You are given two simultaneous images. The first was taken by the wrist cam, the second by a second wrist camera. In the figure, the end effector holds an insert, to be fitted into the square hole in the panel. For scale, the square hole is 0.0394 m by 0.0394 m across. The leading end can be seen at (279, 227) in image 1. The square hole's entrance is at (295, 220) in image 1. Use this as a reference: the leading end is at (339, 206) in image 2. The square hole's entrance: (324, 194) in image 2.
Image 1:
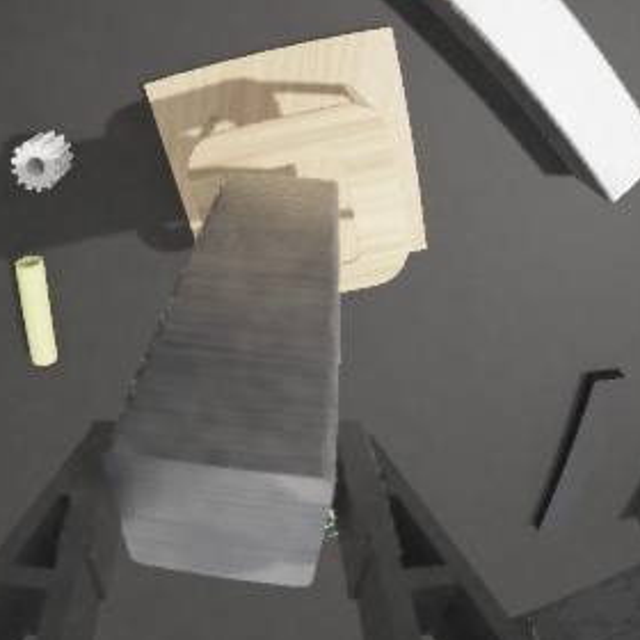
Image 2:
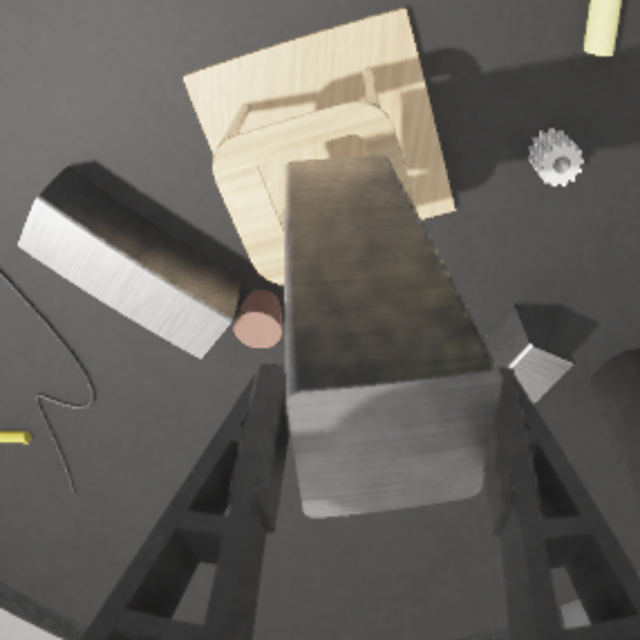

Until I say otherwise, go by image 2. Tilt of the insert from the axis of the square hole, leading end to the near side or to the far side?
Far side
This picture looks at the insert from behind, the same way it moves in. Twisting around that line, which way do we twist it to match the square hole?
Counterclockwise.
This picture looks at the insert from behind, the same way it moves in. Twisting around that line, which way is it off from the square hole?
Clockwise.
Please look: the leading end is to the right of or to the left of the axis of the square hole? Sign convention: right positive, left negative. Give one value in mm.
5.5
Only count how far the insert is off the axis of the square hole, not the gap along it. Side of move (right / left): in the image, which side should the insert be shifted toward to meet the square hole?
Left
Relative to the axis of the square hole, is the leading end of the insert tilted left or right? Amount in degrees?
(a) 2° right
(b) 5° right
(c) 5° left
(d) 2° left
c
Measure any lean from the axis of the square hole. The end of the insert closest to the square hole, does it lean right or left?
It leans left.
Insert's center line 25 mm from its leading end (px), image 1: (271, 267)
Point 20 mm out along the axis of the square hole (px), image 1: (298, 245)
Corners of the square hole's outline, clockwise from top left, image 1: (223, 179), (342, 153), (362, 260), (253, 282)
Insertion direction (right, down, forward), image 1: [0.07, -0.57, 0.82]
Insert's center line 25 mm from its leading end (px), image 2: (346, 239)
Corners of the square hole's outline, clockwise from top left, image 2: (255, 161), (361, 131), (390, 226), (291, 251)
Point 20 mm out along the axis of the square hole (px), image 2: (322, 222)
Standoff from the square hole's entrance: 8.0 mm
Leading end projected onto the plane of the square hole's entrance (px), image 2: (339, 196)
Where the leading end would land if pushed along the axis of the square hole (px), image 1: (279, 218)
